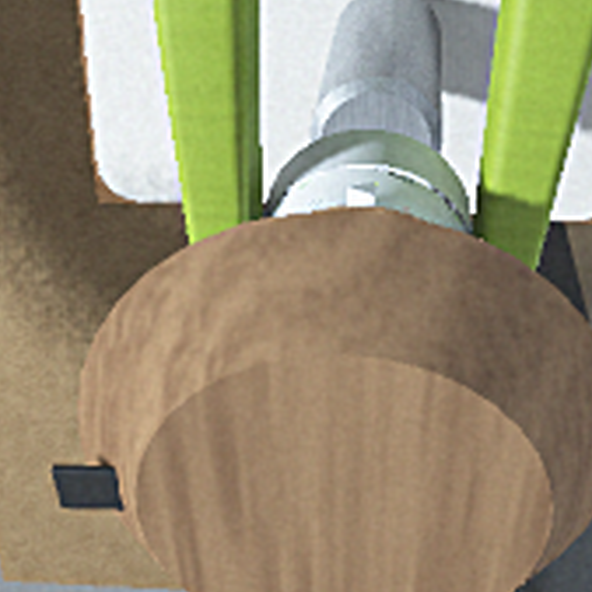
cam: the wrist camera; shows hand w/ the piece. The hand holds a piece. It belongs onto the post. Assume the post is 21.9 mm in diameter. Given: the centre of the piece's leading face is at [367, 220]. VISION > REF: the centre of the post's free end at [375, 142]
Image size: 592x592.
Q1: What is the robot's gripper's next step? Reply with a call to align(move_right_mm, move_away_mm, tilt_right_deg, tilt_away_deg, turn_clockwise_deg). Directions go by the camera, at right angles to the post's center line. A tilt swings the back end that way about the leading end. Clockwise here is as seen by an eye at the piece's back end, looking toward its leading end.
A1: align(0.0, 0.0, 0, 0, 0)
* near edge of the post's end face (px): [381, 93]
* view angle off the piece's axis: 30 deg
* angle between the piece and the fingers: 90 deg
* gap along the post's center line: 26 mm
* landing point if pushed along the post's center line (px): [375, 142]
